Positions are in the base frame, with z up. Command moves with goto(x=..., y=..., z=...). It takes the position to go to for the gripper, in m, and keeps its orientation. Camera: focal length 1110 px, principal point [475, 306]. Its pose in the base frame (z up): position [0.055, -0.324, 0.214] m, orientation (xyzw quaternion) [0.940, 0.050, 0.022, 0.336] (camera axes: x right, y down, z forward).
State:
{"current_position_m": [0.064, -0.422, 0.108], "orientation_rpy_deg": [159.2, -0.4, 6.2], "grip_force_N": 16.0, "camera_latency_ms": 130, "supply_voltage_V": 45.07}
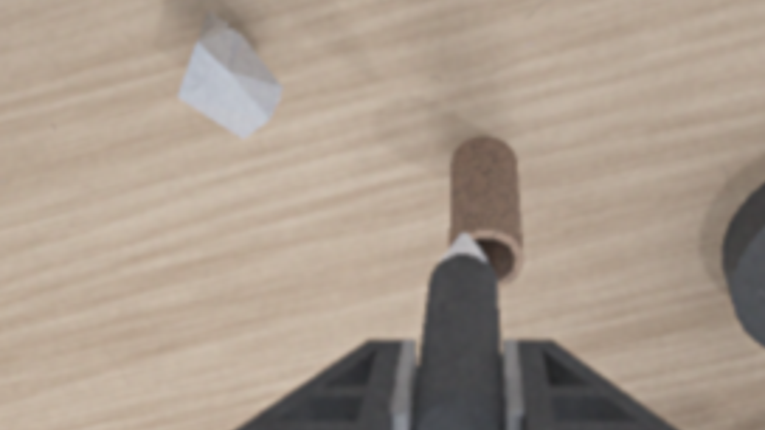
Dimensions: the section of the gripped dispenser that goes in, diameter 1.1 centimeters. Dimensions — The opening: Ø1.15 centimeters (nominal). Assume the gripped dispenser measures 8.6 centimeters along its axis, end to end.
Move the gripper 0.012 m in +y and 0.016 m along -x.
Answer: goto(x=0.048, y=-0.410, z=0.108)
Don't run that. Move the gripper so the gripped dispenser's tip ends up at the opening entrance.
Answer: goto(x=0.069, y=-0.431, z=0.102)
